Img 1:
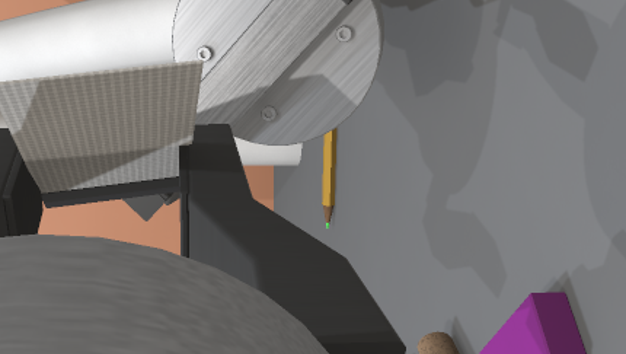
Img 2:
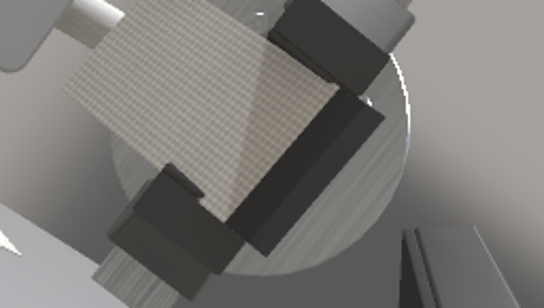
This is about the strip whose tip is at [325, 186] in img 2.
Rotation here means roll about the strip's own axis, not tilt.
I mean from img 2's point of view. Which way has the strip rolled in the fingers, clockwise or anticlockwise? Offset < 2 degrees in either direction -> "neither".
Clockwise

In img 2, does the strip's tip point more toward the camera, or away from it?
Toward

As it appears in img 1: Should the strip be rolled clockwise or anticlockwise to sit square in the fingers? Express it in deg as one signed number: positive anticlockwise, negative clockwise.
-7
